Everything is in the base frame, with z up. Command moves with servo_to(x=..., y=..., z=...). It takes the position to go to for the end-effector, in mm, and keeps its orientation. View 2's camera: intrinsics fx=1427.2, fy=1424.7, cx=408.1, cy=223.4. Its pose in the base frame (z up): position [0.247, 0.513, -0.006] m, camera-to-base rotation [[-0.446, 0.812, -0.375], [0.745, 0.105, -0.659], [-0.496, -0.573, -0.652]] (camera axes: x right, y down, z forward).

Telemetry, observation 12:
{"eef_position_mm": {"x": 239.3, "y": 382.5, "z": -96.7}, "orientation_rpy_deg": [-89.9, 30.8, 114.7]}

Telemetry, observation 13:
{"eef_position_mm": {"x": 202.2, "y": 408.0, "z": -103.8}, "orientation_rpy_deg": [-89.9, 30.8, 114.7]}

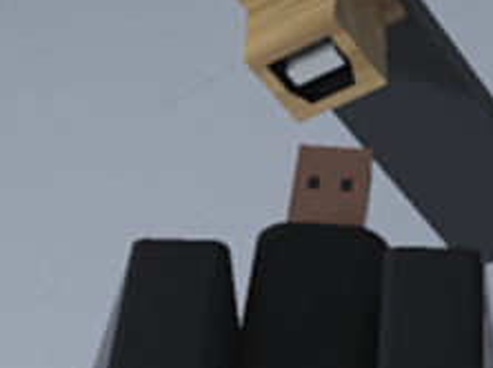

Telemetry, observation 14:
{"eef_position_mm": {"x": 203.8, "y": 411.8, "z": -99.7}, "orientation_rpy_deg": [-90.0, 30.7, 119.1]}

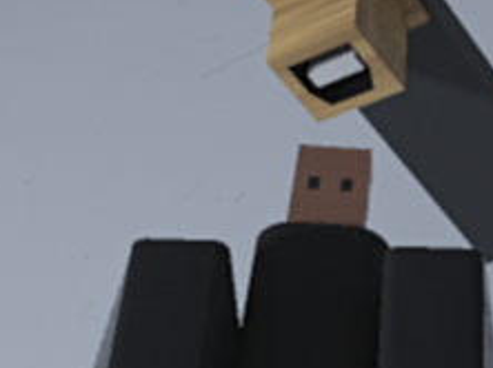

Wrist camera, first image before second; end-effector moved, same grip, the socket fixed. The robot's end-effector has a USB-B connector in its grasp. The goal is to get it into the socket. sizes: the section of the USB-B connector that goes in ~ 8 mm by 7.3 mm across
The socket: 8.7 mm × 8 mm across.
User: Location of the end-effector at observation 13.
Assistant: {"x": 202.2, "y": 408.0, "z": -103.8}
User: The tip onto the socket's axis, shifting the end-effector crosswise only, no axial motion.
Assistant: servo_to(x=204.4, y=410.7, z=-99.7)
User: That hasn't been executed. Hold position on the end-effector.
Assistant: servo_to(x=203.8, y=411.8, z=-99.7)
